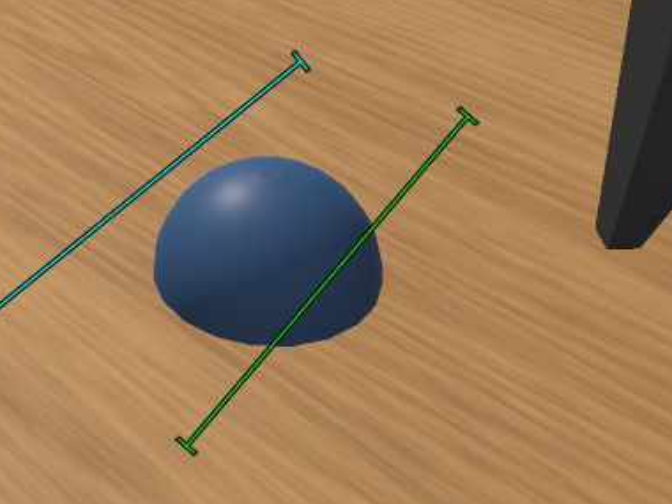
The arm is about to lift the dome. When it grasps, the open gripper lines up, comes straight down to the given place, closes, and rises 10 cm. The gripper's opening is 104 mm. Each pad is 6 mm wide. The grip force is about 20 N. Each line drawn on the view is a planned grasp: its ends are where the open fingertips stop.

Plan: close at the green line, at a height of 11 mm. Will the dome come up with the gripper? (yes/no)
no
